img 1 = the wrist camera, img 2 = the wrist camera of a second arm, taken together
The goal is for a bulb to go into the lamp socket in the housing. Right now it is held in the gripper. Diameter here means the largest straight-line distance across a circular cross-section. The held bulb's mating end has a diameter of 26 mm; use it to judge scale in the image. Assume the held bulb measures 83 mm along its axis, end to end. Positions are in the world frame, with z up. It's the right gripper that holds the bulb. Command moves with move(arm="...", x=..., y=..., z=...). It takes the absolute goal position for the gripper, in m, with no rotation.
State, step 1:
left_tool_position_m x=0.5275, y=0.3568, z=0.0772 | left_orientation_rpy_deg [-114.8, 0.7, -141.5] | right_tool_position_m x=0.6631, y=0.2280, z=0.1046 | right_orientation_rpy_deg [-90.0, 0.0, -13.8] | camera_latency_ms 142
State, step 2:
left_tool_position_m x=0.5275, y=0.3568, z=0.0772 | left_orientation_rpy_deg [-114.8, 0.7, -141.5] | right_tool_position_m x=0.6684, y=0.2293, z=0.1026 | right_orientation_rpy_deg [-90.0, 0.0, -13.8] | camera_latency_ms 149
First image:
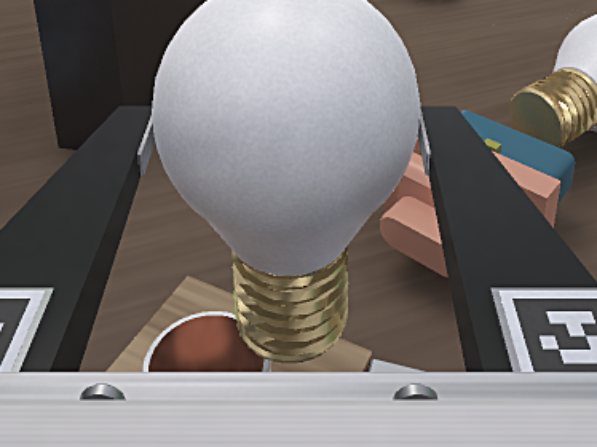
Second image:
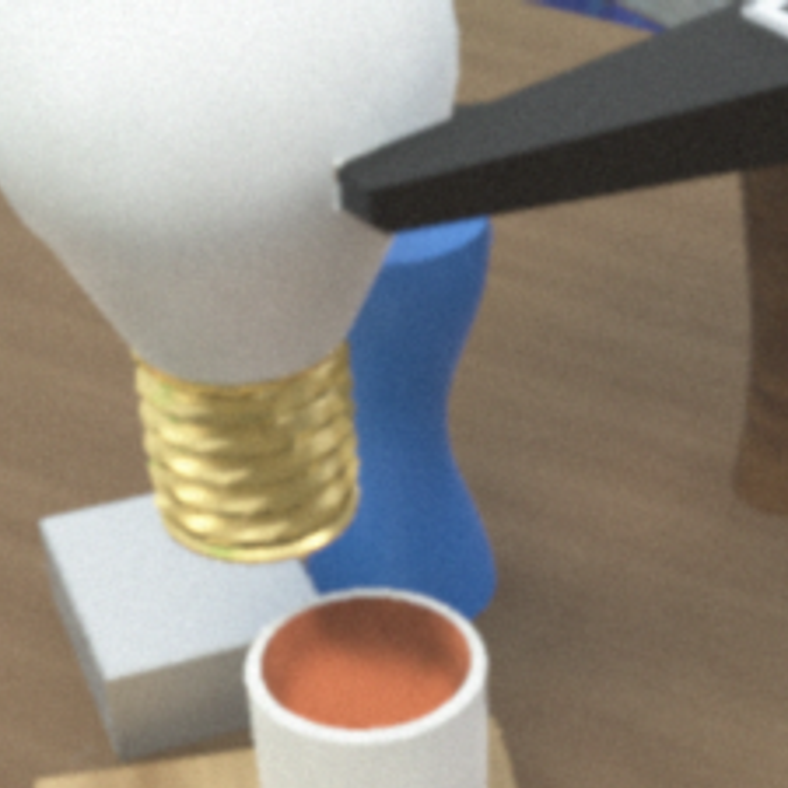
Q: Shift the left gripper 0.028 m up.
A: move(arm="left", x=0.5275, y=0.3568, z=0.1052)
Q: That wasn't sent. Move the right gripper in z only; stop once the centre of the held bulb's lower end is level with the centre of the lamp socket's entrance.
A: move(arm="right", x=0.6684, y=0.2293, z=0.0901)
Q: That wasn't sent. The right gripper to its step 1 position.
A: move(arm="right", x=0.6631, y=0.2280, z=0.1046)
